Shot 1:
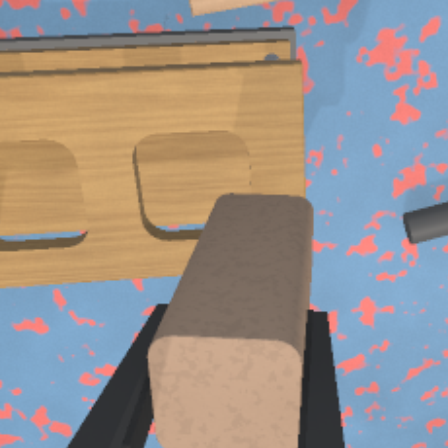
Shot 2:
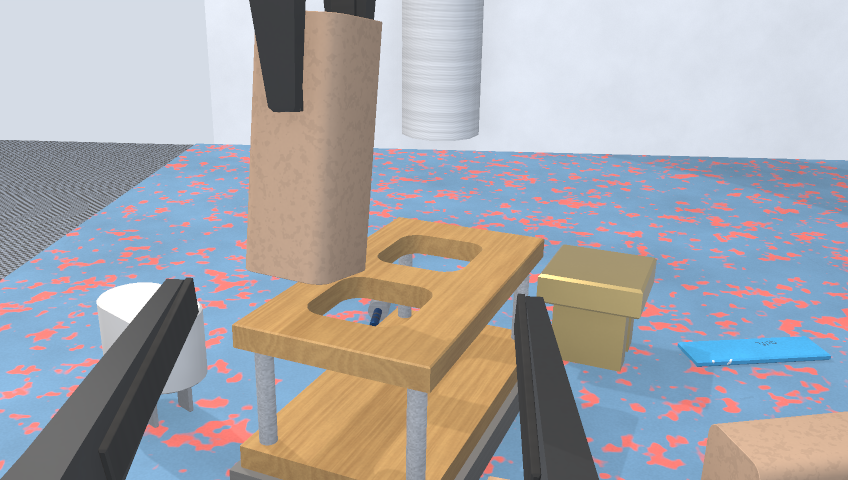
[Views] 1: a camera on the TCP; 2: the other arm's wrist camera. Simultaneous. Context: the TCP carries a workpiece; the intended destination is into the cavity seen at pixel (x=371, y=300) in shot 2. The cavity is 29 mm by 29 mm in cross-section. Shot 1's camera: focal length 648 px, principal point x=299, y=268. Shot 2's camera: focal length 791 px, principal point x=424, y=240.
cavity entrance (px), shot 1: x=194, y=187
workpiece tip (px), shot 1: x=264, y=240
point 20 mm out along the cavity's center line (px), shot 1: x=190, y=217
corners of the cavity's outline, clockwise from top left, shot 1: x=128, y=135, x=247, y=128, x=254, y=235, x=144, y=242
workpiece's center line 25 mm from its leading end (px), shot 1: x=252, y=288
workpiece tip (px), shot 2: x=306, y=268
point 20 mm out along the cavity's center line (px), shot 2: x=371, y=231
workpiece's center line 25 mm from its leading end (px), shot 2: x=312, y=171
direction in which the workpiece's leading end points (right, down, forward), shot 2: [-0.08, 0.98, 0.20]
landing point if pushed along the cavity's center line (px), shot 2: x=308, y=316
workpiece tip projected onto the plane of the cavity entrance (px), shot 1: x=261, y=219
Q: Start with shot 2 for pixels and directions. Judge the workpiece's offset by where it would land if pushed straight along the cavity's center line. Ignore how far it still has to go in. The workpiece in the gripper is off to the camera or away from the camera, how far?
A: To the camera, 9.8 mm.
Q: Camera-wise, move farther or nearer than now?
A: Farther
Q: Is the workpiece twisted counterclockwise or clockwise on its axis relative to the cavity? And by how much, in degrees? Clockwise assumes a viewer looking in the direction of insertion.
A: 3° clockwise
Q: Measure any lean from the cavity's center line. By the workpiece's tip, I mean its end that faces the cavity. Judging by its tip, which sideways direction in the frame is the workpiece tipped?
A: Left
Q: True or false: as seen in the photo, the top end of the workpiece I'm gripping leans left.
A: False
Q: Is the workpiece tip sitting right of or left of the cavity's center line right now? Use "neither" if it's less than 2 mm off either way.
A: left
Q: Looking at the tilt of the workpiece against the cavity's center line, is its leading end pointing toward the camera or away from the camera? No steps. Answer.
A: toward
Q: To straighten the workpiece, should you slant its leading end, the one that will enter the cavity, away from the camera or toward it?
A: away
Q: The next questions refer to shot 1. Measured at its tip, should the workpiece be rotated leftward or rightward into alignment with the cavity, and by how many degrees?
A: Leftward, 8°
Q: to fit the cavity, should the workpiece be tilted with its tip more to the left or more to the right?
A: left
